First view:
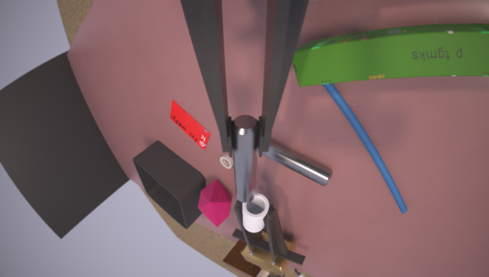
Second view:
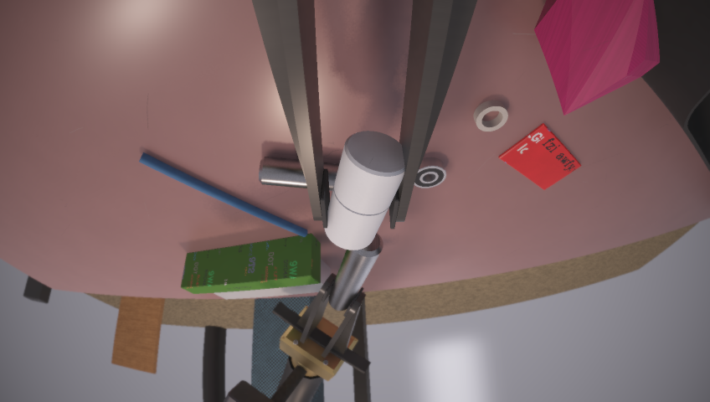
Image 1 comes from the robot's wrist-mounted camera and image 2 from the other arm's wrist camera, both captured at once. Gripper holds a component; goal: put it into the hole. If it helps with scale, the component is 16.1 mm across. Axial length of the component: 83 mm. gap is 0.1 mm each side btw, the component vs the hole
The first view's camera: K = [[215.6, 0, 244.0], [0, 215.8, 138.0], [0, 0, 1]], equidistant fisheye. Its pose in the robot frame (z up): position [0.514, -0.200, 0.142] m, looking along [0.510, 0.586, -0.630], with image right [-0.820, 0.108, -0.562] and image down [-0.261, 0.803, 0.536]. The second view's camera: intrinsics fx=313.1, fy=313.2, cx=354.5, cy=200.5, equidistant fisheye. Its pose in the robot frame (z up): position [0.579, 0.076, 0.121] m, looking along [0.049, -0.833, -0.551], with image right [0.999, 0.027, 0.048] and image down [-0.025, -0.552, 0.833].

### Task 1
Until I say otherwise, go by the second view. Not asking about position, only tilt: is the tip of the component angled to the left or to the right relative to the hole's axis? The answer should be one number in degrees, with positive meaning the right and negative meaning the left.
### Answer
0
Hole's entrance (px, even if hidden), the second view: [350, 227]
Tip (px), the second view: [368, 240]
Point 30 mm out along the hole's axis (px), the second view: [338, 260]
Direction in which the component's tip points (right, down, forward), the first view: [0.00, 0.69, 0.72]
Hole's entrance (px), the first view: [255, 204]
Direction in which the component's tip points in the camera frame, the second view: [0.20, -0.62, -0.76]

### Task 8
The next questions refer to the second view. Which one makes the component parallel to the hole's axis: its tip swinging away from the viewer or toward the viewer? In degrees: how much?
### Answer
2° away
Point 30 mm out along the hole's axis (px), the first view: [257, 188]
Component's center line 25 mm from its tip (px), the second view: [356, 264]
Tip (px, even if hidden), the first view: [245, 195]
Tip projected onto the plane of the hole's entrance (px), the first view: [245, 199]
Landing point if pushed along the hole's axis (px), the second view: [372, 230]
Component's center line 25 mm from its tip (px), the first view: [245, 179]

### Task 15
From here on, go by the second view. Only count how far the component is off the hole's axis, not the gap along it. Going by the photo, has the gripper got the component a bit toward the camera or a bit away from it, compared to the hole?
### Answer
A bit away from the camera, 3.5 mm.

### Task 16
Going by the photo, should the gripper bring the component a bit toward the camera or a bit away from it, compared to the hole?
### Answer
A bit toward the camera, 3.5 mm.

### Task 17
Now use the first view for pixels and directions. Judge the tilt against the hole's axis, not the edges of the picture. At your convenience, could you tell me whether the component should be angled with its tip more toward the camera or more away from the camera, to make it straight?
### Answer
Away

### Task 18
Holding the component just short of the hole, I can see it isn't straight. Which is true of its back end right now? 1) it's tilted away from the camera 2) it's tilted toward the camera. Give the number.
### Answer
1

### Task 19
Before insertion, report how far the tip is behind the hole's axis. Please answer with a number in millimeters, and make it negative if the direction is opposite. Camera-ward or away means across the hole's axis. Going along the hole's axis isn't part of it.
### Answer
+4.8

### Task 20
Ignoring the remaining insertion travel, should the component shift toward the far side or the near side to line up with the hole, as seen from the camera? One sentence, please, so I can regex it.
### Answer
It should shift toward the near side.
